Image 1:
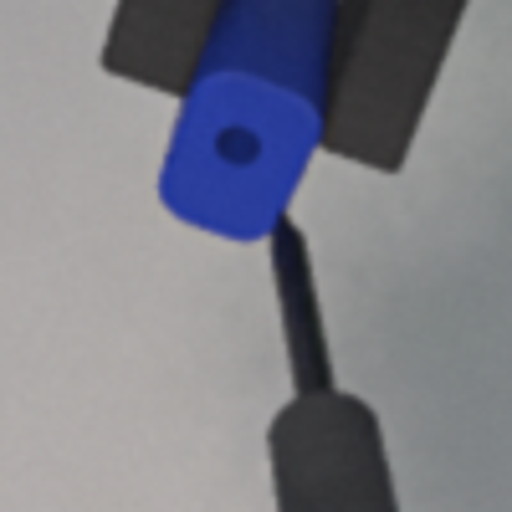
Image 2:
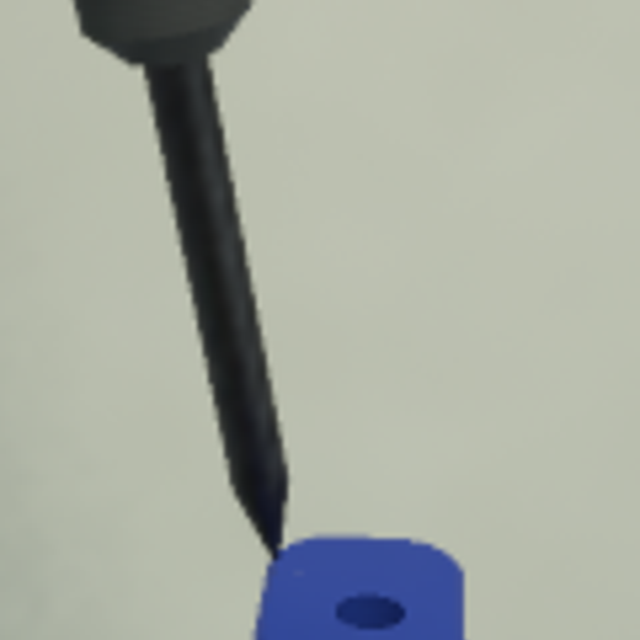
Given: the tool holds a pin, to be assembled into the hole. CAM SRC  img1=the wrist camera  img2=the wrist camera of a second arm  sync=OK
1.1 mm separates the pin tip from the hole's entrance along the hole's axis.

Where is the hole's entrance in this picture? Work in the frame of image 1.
(238, 146)
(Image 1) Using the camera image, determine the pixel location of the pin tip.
(281, 212)
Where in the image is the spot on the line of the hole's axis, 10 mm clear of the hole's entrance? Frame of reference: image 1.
(226, 202)
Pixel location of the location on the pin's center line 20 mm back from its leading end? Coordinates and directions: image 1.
(304, 331)
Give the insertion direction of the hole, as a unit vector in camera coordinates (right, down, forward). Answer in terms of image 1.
[0.03, -0.66, 0.75]
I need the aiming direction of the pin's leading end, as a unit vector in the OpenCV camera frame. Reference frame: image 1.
[-0.17, -0.65, 0.74]
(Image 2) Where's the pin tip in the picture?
(275, 557)
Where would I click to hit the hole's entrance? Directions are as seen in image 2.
(370, 612)
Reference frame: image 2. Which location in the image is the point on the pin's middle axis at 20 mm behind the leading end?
(217, 268)
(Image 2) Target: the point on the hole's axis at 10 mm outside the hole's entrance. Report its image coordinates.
(376, 464)
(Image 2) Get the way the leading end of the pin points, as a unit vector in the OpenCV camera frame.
[0.13, 0.85, 0.51]
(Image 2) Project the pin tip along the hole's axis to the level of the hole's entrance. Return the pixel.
(275, 573)
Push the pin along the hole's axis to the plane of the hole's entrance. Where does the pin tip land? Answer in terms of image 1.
(282, 206)
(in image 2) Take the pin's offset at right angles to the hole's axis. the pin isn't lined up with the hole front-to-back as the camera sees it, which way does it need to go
forward, toward the camera
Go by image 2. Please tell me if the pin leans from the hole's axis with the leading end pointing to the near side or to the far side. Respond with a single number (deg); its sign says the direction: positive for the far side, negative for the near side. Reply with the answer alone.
4
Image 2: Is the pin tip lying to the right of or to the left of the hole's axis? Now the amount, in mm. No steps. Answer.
6 mm left
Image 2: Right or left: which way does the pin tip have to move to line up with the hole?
Right
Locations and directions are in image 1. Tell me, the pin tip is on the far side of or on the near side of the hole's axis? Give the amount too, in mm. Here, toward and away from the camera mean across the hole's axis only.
6 mm to the far side
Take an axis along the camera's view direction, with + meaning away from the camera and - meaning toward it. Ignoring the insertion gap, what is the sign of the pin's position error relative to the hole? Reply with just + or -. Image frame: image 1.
+
